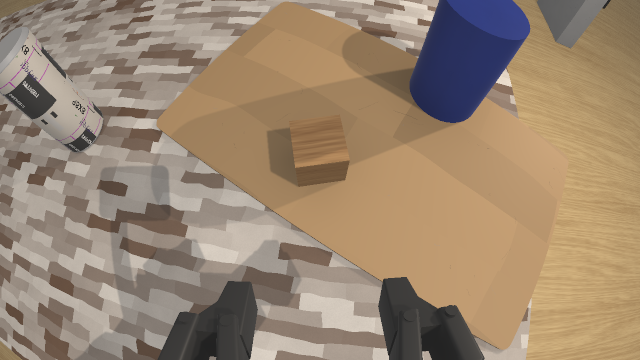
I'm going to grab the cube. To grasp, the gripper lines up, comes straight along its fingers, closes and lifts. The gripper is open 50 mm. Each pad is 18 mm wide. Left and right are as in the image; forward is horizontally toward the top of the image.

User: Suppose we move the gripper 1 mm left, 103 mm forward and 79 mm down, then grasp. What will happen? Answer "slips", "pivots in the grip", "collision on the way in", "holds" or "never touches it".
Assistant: holds

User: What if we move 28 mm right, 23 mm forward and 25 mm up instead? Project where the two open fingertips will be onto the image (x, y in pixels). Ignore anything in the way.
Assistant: (326, 229) and (466, 222)

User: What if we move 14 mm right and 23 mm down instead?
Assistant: (293, 297) and (398, 292)

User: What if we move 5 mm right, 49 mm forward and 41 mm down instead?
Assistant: (281, 208) and (370, 206)

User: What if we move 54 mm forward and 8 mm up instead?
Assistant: (258, 163) and (377, 160)

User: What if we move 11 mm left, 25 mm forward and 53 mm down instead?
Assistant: (255, 253) and (341, 252)

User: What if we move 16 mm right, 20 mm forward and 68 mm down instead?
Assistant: (303, 265) and (383, 262)

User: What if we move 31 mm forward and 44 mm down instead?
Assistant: (272, 240) and (362, 238)

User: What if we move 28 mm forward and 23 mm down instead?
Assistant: (266, 239) and (369, 237)
